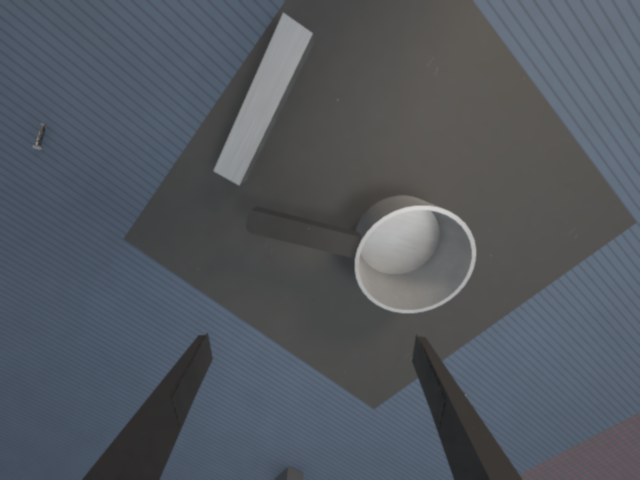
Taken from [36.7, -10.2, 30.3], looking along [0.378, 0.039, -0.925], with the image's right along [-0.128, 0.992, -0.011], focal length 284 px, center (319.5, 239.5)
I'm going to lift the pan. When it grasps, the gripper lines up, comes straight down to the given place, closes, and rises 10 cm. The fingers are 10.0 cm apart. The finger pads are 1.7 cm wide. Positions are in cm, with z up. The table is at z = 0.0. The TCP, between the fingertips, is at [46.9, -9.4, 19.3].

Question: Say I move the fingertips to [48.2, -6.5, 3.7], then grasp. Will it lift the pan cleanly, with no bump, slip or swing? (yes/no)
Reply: yes
